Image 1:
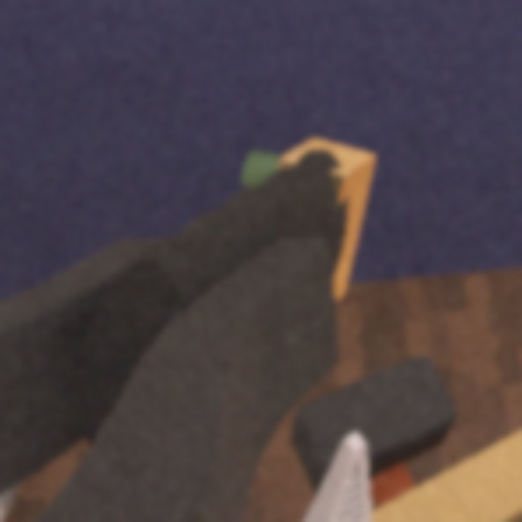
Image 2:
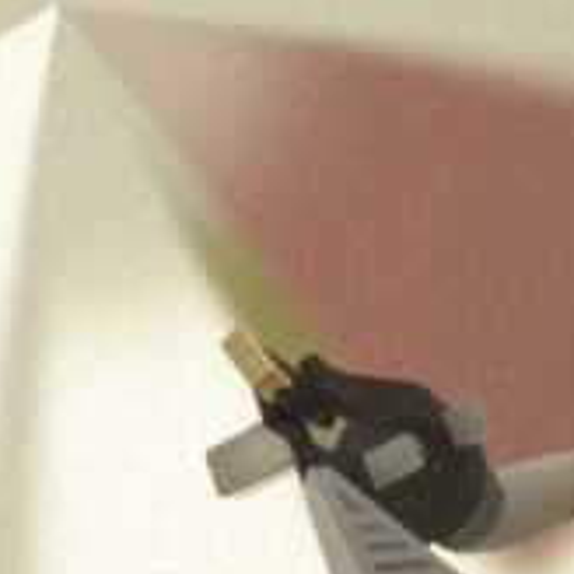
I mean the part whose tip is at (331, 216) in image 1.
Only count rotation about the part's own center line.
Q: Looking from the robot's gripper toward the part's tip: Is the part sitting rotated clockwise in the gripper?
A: Yes
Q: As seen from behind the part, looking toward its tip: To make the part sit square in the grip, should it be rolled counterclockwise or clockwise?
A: Counterclockwise
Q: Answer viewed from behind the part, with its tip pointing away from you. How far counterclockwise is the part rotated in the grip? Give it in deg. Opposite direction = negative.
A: -16
